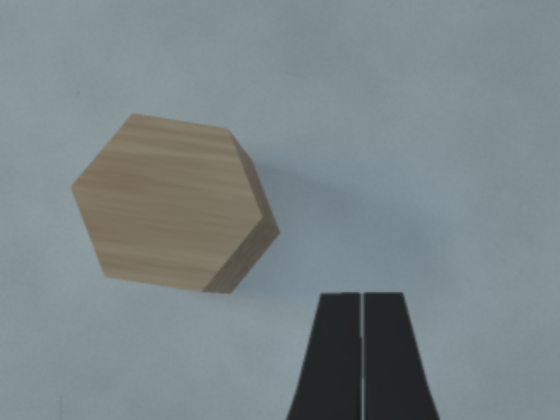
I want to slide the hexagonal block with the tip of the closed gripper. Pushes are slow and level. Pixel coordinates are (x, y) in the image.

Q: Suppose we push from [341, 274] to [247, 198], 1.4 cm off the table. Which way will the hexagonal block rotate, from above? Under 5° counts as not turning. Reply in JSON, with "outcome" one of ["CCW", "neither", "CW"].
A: {"outcome": "CCW"}
